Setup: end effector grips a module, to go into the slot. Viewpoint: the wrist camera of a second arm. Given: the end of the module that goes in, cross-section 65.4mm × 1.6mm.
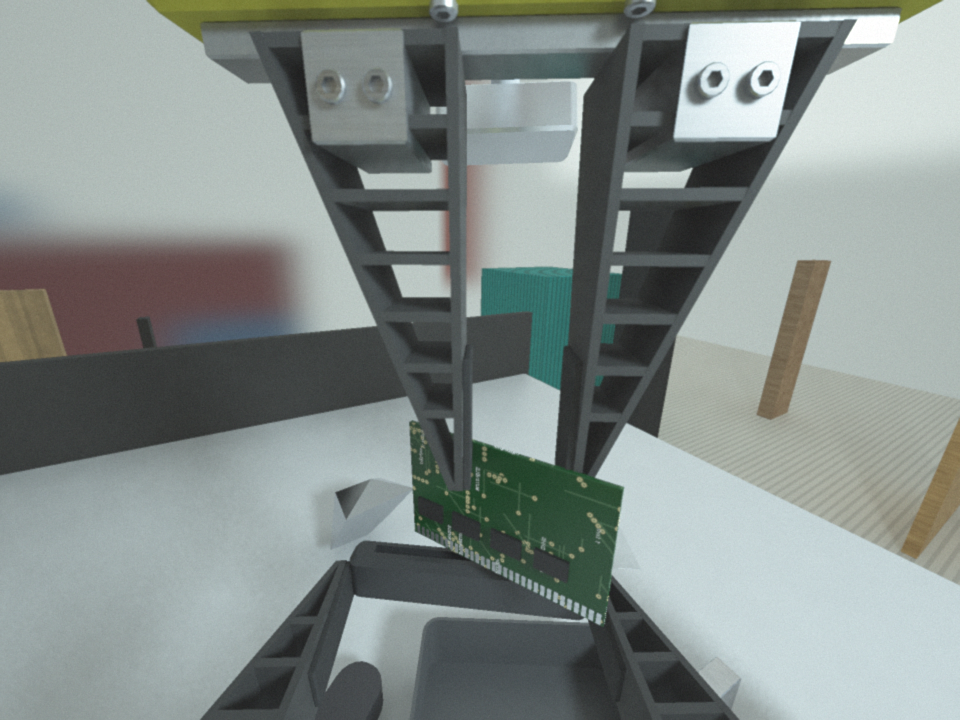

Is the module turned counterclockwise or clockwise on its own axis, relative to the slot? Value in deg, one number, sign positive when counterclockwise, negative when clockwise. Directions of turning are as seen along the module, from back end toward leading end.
-26

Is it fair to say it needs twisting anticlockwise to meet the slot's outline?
Yes

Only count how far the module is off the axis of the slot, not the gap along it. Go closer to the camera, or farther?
Farther.

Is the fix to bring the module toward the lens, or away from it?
Away from the lens, 9.1 mm.

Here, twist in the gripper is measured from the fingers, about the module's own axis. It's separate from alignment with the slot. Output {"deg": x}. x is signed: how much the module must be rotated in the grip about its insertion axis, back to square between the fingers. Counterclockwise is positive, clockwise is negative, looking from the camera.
{"deg": 30}

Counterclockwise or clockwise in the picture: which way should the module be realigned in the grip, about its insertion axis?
counterclockwise
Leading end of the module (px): (496, 571)
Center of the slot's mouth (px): (470, 557)
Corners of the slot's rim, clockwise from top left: (377, 544), (570, 562), (571, 570), (373, 552)
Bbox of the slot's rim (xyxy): [373, 544, 571, 570]
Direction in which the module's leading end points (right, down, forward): [0.00, 0.95, 0.30]
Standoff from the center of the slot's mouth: 0.0039 m
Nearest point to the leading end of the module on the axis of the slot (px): (470, 547)
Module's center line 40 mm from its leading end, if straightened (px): (500, 460)
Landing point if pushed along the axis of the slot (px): (496, 581)
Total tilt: 0 degrees
